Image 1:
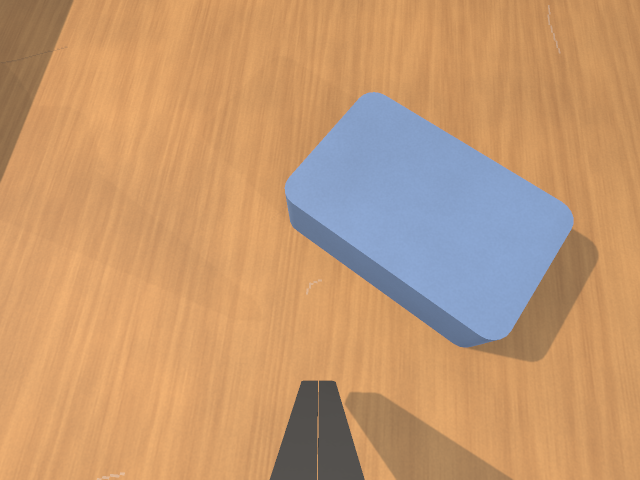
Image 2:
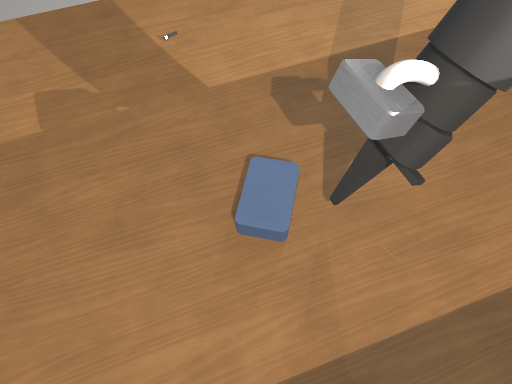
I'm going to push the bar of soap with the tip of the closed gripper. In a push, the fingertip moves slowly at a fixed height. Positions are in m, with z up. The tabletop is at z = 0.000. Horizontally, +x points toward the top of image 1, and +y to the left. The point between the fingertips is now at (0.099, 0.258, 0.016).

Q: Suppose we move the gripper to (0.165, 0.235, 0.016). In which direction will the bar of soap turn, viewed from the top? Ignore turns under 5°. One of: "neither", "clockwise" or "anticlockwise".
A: clockwise

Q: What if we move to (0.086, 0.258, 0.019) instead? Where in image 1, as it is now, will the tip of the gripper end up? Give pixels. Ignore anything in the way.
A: (318, 438)

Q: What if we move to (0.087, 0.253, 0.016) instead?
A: (335, 429)

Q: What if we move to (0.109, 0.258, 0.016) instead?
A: (318, 350)
